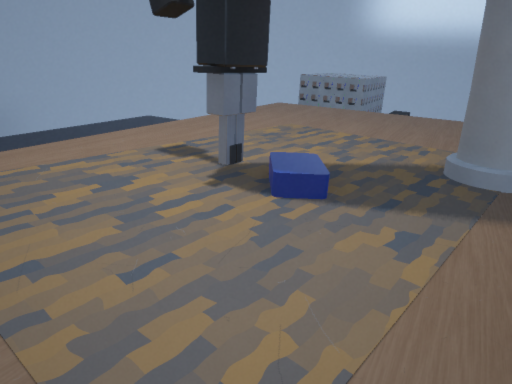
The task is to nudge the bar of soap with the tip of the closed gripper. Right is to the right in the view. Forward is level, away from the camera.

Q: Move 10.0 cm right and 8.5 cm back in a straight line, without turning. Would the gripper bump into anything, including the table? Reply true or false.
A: true
